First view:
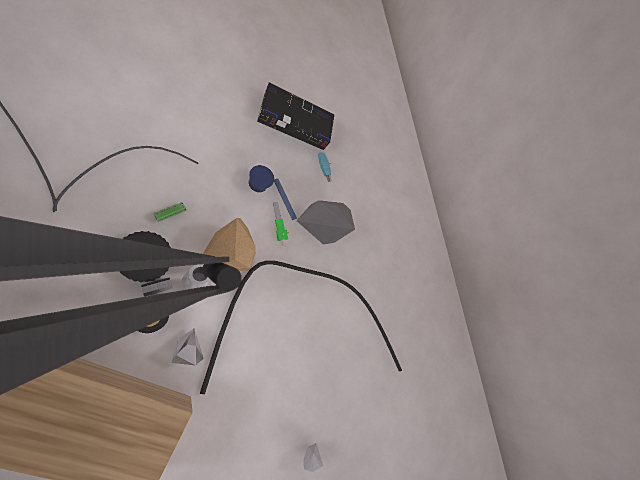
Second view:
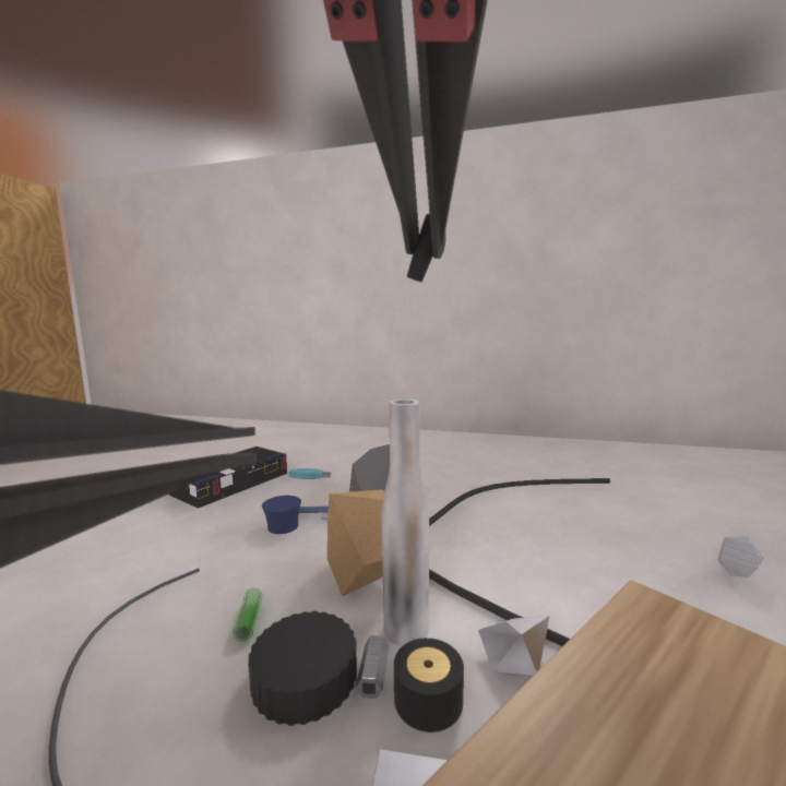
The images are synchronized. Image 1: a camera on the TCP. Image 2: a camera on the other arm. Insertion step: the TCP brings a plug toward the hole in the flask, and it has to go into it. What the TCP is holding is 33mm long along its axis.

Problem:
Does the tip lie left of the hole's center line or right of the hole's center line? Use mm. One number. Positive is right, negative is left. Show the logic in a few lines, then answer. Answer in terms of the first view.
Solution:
Tip at [210, 267], hole at [200, 274]
Gap along the axis ≈ 68.1 mm
Pushed straight in, it lands at [203, 281]
Its miss has a component of 3.4 px right
Scale that way ≈ 1.37 px/mm
Offset = 3.4 / 1.37 = 2.5 mm
Answer: 2.5
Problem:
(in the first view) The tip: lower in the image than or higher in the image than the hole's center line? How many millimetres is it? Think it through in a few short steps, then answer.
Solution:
Tip at [210, 267], hole at [200, 274]
Gap along the axis ≈ 68.1 mm
Pushed straight in, it lands at [203, 281]
Its miss has a component of 7.2 px down in the image
Scale that way ≈ 1.28 px/mm
Offset = 7.2 / 1.28 = 5.6 mm
Answer: 5.6 mm lower
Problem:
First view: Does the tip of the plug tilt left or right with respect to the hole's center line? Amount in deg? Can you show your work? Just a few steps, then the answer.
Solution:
Tip at [210, 267]
30 mm back along its center line: [227, 277]
If it were straight, that would be at [216, 258]
The difference has a component of 13.1 px right
At about 2.17 px/mm, that's 13.1 / 2.17 = 6.0 mm
Its rear end leans asin(6.0 / 30) = 12° that way, so its tip points left
Answer: 12° left
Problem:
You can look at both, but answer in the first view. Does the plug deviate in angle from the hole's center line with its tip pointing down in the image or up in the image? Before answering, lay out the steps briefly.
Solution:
Tip at [210, 267]
30 mm back along its center line: [227, 277]
If it were straight, that would be at [216, 258]
The difference has a component of 18.1 px down in the image
At about 2.06 px/mm, that's 18.1 / 2.06 = 8.8 mm
Its rear end leans asin(8.8 / 30) = 17° that way, so its tip points up in the image
Answer: up
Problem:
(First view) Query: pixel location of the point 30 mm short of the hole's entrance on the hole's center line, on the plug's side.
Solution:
[203, 268]
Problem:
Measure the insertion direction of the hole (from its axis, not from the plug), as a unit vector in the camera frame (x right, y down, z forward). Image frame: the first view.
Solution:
[-0.43, 0.24, 0.87]
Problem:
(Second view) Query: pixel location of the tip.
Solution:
[414, 279]
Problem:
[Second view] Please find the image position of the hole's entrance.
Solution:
[404, 402]
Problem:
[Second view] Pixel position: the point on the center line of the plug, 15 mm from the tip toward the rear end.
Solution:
[423, 252]
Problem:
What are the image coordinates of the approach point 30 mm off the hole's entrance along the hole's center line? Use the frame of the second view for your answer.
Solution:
[403, 349]
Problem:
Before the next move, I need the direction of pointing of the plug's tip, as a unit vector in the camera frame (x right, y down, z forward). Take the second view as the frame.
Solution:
[-0.34, 0.93, 0.12]
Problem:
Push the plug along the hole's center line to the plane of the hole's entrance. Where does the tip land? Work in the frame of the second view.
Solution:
[414, 402]
